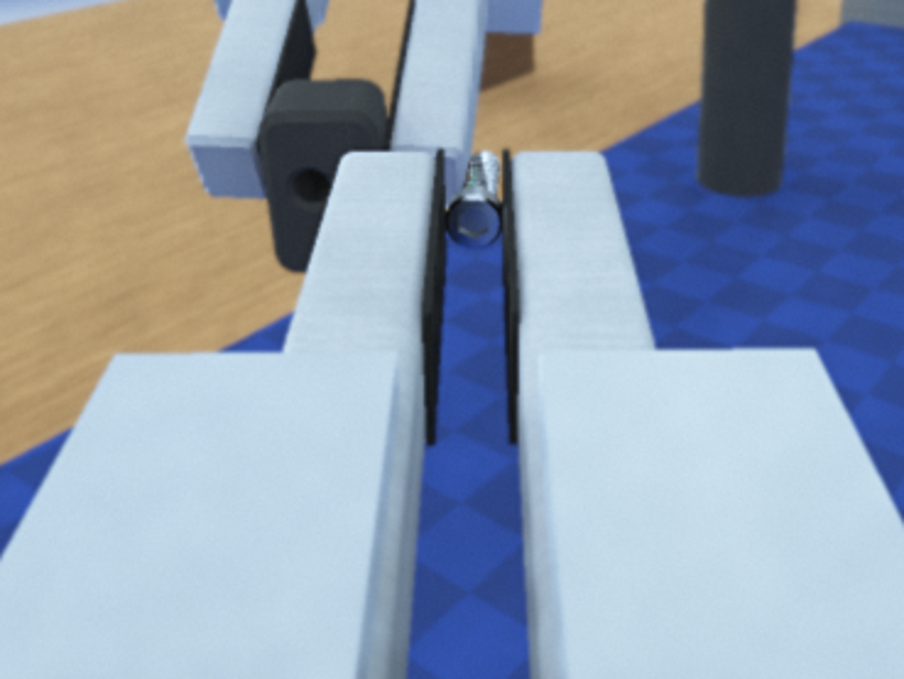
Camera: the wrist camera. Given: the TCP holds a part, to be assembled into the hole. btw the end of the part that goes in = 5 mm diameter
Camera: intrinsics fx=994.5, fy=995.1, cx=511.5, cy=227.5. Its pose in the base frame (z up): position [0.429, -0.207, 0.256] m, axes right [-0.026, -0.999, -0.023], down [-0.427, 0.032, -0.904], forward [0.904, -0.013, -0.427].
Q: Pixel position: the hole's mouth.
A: (310,189)
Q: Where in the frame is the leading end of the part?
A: (484,166)
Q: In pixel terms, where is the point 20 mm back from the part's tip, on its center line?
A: (475,214)
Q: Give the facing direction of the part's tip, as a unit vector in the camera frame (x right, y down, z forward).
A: [0.03, -0.38, 0.92]
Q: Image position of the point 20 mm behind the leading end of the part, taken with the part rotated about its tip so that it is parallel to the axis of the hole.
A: (484,228)
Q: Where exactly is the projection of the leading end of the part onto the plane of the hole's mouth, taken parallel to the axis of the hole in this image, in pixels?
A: (483,141)
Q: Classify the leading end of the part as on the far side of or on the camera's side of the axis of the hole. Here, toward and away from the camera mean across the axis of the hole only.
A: Camera's side
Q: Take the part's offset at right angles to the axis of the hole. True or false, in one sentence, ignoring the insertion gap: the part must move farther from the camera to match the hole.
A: True, it must move farther from the camera.
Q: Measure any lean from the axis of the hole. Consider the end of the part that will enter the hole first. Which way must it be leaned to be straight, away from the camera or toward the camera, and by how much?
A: Toward the camera, 5°
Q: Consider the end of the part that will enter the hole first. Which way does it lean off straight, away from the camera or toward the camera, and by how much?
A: Away from the camera, 5°
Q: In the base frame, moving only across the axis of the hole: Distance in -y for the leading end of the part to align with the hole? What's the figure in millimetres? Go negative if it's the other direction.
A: -28.6
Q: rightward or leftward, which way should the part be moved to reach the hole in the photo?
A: leftward
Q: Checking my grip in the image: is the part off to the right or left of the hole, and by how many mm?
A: Right, 26.0 mm
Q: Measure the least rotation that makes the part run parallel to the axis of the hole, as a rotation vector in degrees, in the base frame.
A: [0, -6, 3]
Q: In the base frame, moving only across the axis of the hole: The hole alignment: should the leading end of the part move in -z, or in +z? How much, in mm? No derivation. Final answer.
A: -z, 7.5 mm
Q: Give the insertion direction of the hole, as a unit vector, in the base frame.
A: [1.00, 0.00, 0.05]
